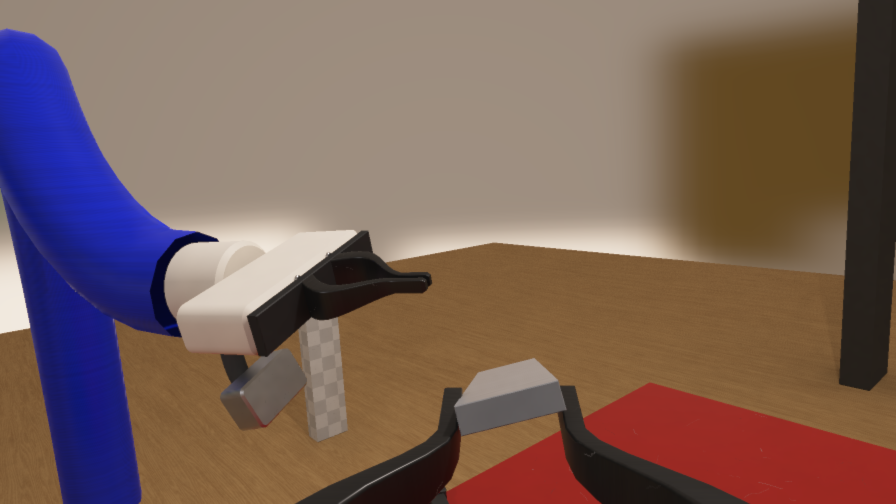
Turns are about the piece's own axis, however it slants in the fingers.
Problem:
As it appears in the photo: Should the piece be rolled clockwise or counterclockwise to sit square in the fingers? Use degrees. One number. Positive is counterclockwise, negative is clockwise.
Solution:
-12.8
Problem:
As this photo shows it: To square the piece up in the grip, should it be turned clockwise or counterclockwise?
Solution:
Clockwise
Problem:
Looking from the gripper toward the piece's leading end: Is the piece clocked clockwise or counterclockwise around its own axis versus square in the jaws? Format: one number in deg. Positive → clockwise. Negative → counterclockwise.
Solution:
-12.8
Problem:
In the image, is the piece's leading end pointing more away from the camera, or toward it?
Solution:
Away
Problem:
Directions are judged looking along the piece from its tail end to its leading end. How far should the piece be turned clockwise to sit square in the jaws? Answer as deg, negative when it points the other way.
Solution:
12.8
